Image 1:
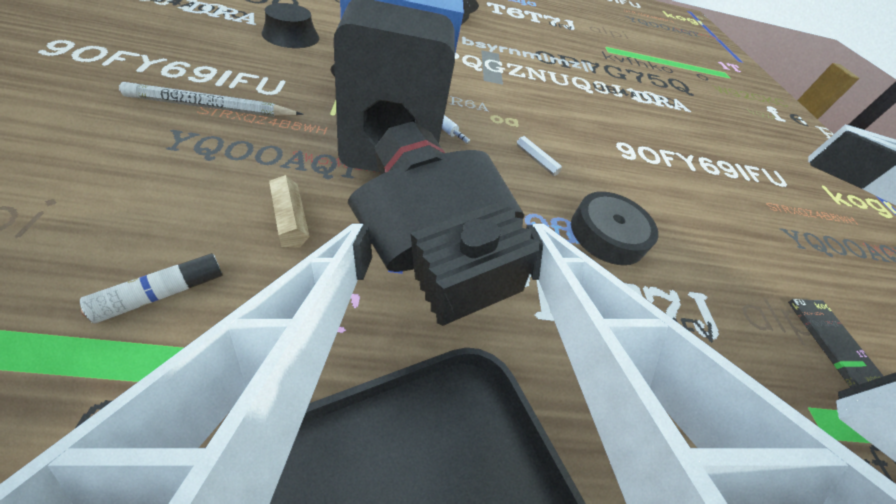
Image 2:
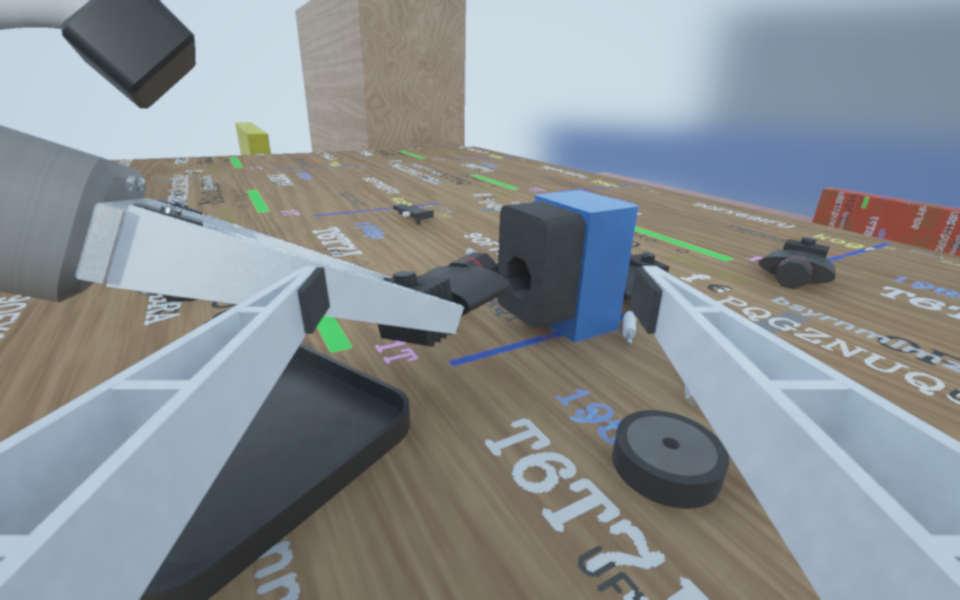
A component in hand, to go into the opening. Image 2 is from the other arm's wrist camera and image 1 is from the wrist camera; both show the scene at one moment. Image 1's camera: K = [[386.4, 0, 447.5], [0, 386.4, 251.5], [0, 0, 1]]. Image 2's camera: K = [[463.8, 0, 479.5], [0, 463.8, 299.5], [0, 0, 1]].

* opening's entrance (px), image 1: (389,126)
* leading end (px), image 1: (403,148)
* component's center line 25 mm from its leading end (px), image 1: (427,189)
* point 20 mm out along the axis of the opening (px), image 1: (384,152)
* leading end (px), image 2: (482,271)
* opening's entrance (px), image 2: (518,277)
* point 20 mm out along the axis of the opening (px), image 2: (491,282)
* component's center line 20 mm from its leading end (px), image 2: (463,282)
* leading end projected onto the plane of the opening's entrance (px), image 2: (526,263)
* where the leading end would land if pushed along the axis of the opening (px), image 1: (408,106)
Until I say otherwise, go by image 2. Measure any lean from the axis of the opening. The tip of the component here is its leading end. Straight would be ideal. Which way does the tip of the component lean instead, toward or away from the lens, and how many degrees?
Away from the lens, 24°
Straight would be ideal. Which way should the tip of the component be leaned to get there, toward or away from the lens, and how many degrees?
Toward the lens, 24°
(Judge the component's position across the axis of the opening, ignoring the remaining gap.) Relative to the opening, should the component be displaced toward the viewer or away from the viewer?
Away from the viewer
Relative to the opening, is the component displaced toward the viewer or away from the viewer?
Toward the viewer
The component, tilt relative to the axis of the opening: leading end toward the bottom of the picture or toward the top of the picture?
up
